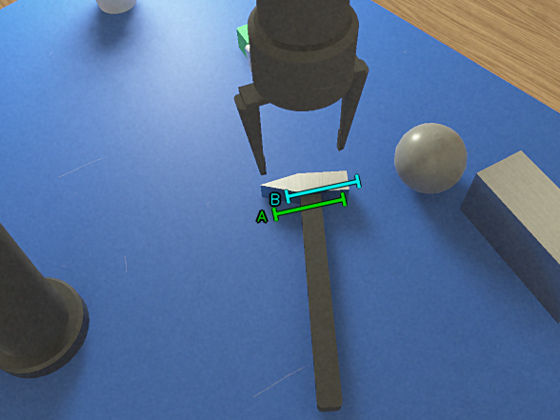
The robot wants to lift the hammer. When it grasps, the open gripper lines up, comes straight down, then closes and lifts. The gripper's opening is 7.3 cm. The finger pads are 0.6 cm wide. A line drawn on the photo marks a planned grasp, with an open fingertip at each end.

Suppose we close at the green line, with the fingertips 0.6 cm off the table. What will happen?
A finger hits the hammer on the way in.
